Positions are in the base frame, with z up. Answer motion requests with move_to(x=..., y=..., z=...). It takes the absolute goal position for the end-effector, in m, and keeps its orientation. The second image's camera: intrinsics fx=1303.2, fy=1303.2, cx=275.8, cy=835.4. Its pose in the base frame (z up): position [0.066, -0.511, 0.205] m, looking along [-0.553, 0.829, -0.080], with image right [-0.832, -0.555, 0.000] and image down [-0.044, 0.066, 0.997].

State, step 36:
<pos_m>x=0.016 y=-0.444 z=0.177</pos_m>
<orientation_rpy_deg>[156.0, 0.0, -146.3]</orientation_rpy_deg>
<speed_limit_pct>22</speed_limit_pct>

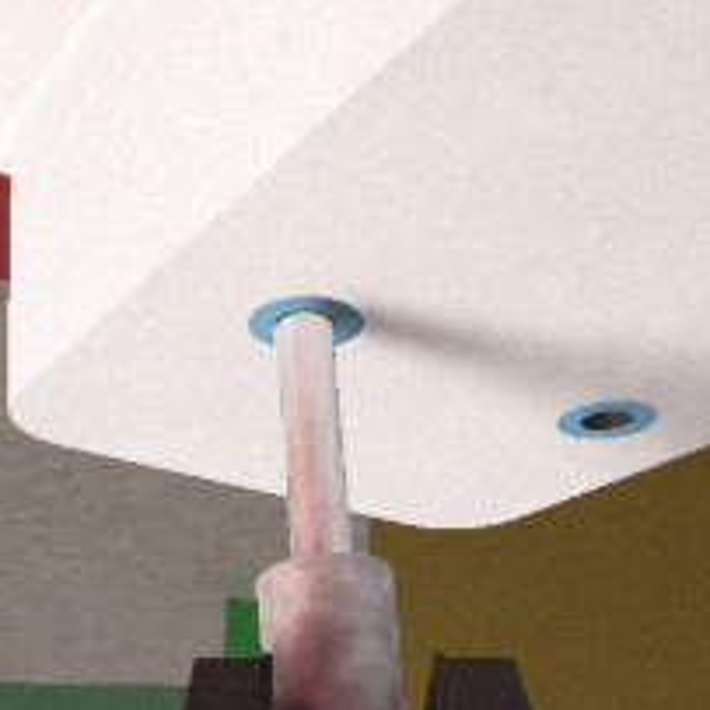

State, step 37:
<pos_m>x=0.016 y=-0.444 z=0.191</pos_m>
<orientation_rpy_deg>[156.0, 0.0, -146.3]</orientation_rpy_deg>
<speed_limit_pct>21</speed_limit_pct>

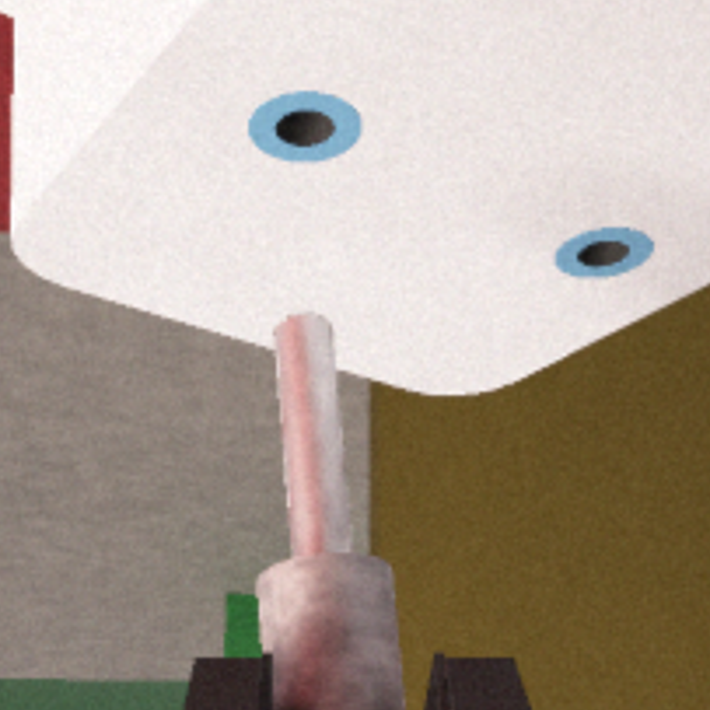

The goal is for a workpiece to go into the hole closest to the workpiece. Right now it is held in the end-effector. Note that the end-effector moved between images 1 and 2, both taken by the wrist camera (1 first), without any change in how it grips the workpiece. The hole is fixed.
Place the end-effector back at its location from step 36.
move_to(x=0.016, y=-0.444, z=0.177)

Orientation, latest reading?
[156.0, 0.0, -146.3]
